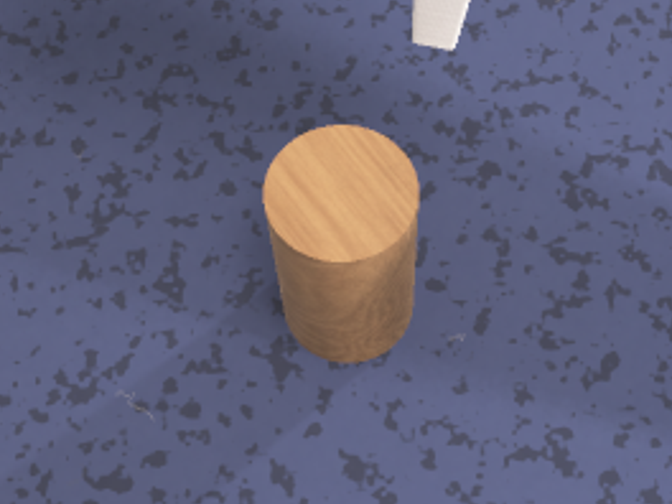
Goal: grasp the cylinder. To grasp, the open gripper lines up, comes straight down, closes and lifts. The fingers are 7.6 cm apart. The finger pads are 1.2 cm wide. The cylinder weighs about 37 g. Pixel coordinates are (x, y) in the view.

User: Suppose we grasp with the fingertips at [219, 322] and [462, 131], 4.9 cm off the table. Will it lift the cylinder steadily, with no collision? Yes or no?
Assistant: Yes
